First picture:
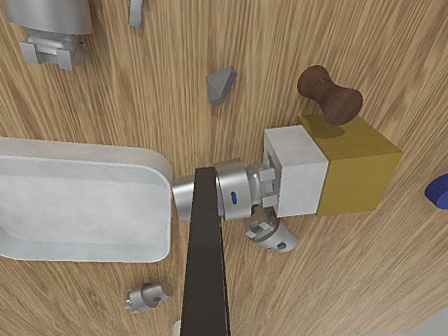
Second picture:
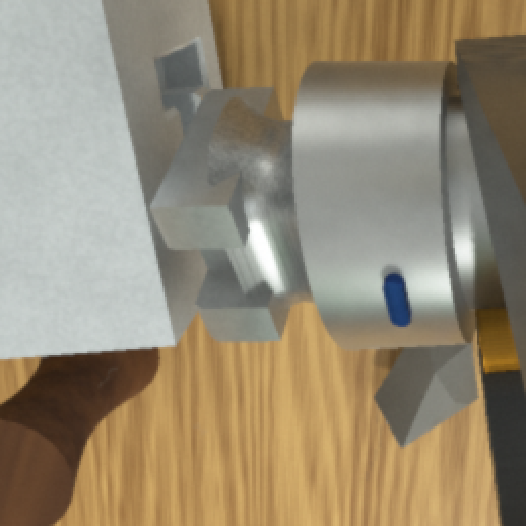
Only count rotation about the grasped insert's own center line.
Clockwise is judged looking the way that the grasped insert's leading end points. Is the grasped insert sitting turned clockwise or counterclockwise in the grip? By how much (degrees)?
counterclockwise, 24°
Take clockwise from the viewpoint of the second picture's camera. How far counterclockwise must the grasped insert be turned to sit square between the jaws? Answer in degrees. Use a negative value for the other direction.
-24
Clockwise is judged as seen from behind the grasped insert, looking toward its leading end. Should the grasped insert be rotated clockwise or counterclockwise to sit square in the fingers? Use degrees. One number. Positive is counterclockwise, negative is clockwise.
-24
